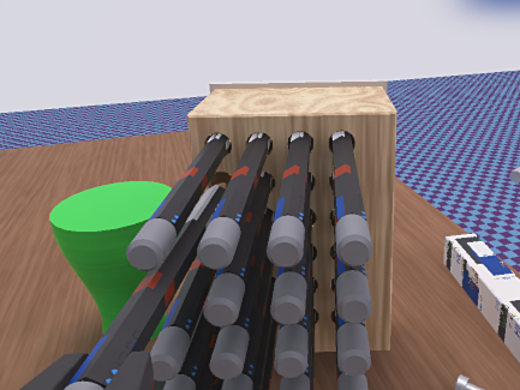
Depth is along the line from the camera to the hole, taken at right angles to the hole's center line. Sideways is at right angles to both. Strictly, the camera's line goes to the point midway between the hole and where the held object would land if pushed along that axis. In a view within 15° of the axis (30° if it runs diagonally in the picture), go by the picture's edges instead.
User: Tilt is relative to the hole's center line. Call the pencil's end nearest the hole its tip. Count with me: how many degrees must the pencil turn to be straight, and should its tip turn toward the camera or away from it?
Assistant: 3 degrees, toward the camera.

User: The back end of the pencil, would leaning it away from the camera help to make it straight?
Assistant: Yes

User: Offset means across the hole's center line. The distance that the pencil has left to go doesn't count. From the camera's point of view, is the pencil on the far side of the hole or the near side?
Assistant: The near side

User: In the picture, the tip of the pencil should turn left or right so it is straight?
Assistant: left

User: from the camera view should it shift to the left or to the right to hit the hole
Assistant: to the left

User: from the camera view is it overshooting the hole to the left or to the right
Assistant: to the right
